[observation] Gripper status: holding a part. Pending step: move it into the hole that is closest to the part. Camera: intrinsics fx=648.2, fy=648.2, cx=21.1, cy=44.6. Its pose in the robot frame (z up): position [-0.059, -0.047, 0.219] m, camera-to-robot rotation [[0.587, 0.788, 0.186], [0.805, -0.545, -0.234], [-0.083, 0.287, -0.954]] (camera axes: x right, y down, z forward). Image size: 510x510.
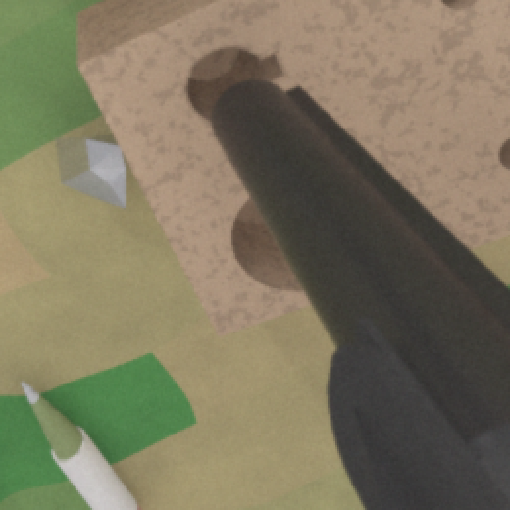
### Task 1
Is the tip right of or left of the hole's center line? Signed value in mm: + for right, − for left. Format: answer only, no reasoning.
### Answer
4
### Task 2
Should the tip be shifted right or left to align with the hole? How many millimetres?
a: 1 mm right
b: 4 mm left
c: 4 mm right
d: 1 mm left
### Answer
b
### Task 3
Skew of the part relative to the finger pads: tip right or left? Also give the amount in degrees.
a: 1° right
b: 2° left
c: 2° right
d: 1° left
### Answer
c
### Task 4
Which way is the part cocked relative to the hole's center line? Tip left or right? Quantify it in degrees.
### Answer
3° left
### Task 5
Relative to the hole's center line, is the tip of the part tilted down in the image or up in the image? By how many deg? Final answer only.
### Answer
1° up
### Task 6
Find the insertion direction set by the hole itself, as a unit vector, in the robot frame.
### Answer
[0.00, 0.00, -1.00]
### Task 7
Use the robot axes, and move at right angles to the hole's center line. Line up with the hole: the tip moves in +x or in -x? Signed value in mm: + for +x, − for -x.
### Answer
-5
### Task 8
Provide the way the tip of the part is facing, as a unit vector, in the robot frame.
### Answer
[-0.04, -0.03, -1.00]
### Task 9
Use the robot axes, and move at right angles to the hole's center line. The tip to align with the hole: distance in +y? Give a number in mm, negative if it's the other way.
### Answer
-1
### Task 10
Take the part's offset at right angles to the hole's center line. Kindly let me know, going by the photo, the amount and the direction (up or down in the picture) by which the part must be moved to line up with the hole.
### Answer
Up, 4 mm
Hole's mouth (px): (229, 87)
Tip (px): (250, 115)
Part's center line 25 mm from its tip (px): (281, 156)
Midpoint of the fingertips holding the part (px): (444, 372)
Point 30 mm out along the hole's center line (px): (255, 129)
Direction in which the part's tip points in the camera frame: [0.04, -0.30, 0.95]
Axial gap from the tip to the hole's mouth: 12 mm
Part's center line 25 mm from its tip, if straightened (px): (276, 155)
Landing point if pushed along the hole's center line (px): (240, 100)
